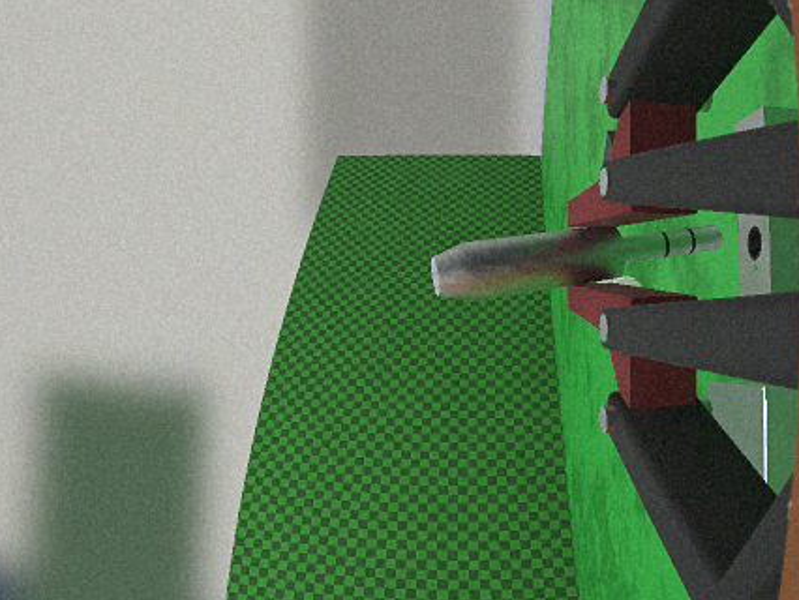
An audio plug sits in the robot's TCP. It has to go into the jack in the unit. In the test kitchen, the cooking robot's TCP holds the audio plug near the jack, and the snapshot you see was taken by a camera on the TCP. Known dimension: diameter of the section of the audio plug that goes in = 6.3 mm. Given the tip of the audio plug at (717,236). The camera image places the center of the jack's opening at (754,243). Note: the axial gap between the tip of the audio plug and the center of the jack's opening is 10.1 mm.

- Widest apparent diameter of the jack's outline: 27 px
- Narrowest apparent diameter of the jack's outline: 11 px
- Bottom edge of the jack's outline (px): (754,256)
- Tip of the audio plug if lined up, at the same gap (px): (718,242)
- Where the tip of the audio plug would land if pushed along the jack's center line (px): (753,236)
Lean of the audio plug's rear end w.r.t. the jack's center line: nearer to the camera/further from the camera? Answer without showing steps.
Nearer
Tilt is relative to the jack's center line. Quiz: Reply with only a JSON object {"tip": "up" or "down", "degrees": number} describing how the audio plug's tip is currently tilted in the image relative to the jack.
{"tip": "up", "degrees": 7}
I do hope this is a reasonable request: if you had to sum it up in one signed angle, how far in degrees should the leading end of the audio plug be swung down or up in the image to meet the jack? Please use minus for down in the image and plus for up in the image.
-7°
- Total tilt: 17 deg
